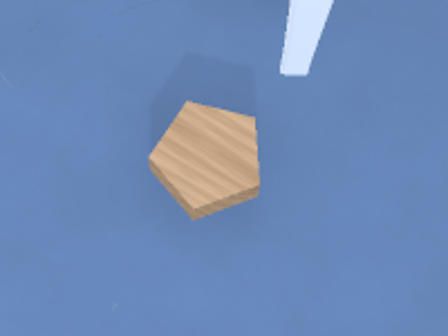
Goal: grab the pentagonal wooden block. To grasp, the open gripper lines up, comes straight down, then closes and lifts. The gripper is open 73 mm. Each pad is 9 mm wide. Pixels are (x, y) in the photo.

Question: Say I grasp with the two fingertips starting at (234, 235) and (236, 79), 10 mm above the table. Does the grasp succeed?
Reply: Yes.
